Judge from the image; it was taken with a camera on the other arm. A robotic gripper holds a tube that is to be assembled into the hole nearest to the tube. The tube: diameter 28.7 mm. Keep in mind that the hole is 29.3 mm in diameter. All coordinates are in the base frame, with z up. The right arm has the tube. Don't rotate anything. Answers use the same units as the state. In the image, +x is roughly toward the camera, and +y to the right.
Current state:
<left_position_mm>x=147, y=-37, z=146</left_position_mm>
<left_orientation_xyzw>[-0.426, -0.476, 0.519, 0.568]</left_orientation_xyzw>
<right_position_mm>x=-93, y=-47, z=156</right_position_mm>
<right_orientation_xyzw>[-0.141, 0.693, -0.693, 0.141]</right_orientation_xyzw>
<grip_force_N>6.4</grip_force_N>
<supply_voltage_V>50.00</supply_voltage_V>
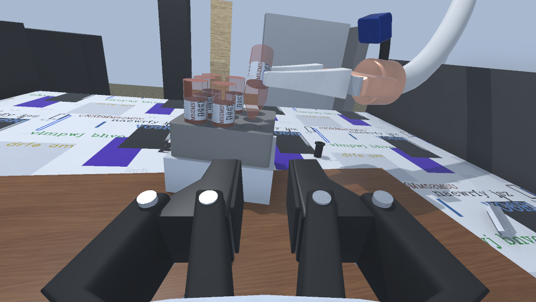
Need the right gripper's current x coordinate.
-93 mm

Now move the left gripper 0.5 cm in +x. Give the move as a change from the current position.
x=5, y=0, z=0

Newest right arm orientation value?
[-0.141, 0.693, -0.693, 0.141]
